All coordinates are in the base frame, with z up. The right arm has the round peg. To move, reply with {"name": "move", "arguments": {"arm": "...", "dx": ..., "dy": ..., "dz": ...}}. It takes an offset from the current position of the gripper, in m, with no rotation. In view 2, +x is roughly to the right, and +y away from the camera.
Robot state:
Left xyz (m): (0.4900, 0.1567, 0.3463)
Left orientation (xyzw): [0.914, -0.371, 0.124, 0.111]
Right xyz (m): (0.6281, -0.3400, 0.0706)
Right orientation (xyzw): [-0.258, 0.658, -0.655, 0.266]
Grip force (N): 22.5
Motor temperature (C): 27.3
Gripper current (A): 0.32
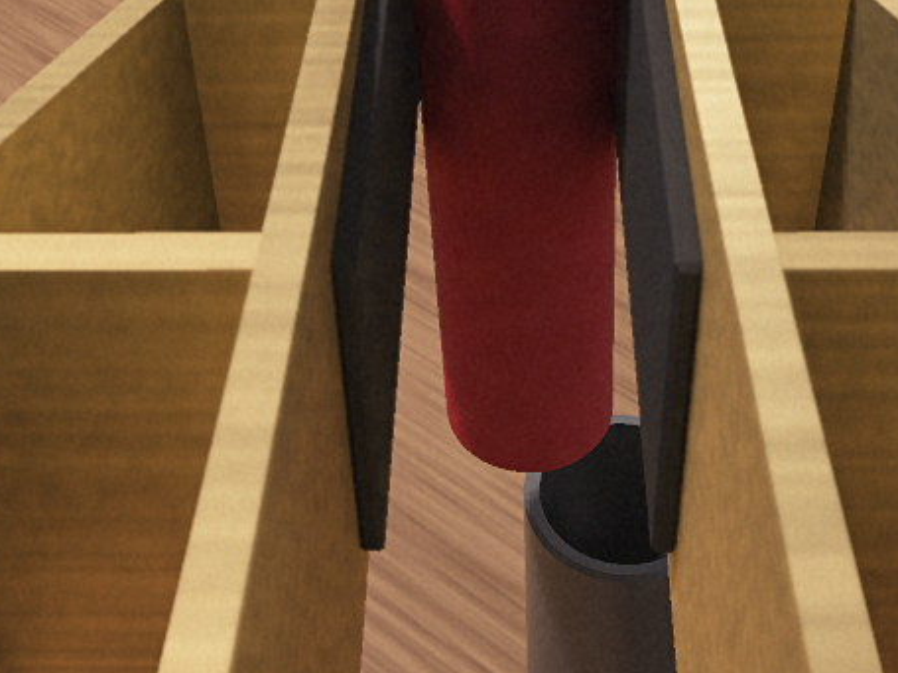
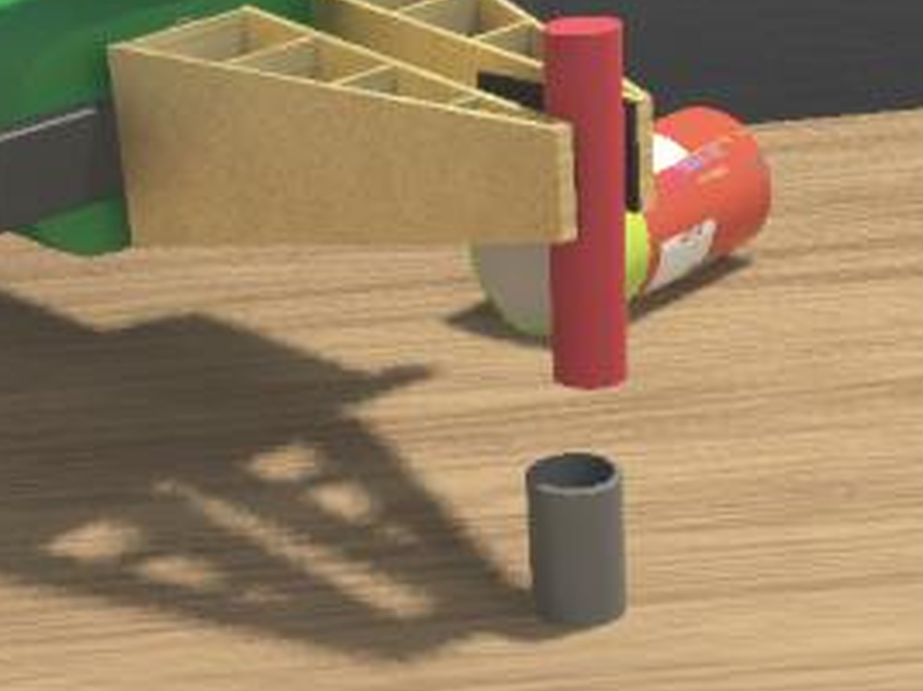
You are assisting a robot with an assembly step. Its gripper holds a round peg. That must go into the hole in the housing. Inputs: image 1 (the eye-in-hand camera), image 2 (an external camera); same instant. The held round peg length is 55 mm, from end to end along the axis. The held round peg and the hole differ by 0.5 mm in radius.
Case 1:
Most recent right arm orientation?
[-0.258, 0.658, -0.655, 0.266]
